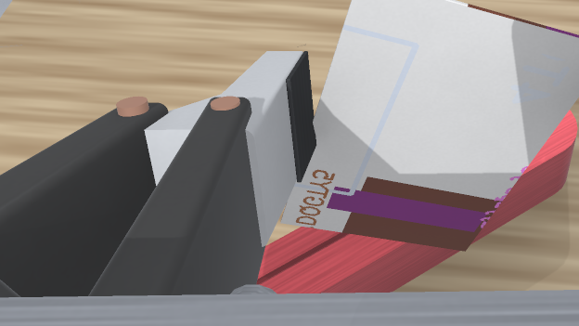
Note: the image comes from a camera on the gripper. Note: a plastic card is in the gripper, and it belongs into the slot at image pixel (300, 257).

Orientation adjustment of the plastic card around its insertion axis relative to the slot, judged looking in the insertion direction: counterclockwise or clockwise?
counterclockwise
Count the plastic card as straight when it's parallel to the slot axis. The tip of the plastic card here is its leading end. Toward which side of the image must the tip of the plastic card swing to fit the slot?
Right
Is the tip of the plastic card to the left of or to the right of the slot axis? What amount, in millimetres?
right, 25.3 mm
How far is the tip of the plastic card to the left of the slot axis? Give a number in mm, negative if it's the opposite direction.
-25.3
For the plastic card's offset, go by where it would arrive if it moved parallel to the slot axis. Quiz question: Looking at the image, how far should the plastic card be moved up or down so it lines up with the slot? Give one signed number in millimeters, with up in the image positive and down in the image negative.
-1.8 mm
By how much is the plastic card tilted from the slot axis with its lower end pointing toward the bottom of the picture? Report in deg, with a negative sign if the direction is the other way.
12
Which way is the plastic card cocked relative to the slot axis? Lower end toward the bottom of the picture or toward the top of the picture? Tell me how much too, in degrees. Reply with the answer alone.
down, 12°
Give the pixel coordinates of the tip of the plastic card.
(377, 236)
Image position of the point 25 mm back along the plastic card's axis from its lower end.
(403, 187)
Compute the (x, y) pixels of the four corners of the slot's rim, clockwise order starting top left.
(214, 302), (378, 210), (380, 214), (215, 307)
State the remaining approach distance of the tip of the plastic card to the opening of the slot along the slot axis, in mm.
12.4 mm
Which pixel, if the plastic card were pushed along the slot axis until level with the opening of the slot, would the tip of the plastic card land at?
(383, 250)
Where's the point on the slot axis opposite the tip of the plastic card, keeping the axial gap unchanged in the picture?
(288, 244)
